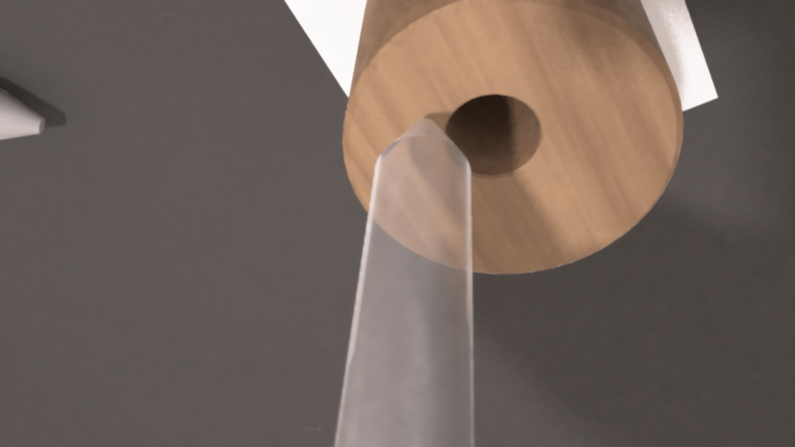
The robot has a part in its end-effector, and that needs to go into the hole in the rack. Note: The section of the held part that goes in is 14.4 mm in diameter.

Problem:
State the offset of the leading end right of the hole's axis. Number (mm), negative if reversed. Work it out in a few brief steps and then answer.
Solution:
Leading end at (425, 128), hole at (492, 137)
Gap along the axis ≈ 4.6 mm
Pushed straight in, it lands at (426, 113)
Its miss has a component of 65.9 px left
Scale that way ≈ 5.99 px/mm
Offset = 65.9 / 5.99 = 11.0 mm
=> -11.0
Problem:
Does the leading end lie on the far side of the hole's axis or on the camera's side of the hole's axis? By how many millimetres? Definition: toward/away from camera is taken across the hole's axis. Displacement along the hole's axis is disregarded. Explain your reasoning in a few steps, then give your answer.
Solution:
Leading end at (425, 128), hole at (492, 137)
Gap along the axis ≈ 4.6 mm
Pushed straight in, it lands at (426, 113)
Its miss has a component of 26.7 px towards the camera
Scale that way ≈ 5.07 px/mm
Offset = 26.7 / 5.07 = 5.3 mm
=> 5.3 mm to the camera's side
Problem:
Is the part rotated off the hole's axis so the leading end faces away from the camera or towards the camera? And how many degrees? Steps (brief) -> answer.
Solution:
If it were straight, the part would be seen about 33° from end-on
It's seen about 33° from end-on
Its rear end leans 33 - 33 = 0°
=> 0°
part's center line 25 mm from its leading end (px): (419, 227)
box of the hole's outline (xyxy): [444, 95, 541, 176]
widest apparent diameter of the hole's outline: 97 px
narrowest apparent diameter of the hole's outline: 80 px
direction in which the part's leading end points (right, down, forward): [0.06, -0.64, 0.77]
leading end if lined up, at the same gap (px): (493, 153)
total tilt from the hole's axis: 1°
